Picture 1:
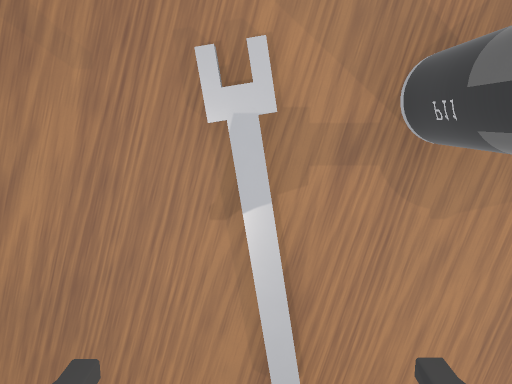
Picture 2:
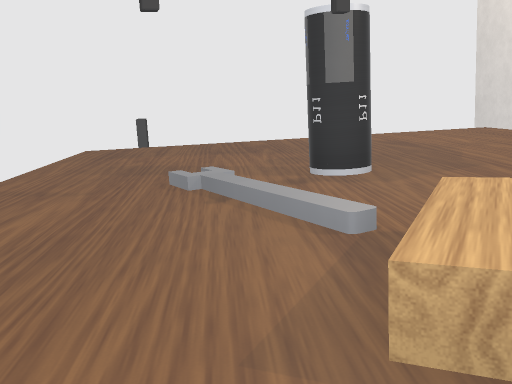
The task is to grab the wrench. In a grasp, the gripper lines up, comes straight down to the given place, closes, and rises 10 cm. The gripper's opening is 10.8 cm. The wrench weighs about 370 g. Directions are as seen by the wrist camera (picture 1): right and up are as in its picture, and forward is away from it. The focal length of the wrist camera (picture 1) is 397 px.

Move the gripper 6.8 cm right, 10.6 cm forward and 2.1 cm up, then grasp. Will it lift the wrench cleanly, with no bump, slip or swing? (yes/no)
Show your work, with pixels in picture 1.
Open fingertips: (278, 257) and (455, 256)
Their height above the table: 0.6 cm
Way in: a finger hits the wrench at (264, 254).
Answer: no

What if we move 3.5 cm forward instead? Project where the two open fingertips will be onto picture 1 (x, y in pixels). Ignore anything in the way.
(132, 332) and (382, 331)

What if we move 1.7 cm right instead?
(148, 368) and (462, 367)

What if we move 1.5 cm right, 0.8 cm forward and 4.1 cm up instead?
(149, 247) and (446, 245)

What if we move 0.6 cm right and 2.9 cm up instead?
(117, 283) and (431, 282)

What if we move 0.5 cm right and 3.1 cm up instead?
(116, 279) and (429, 278)
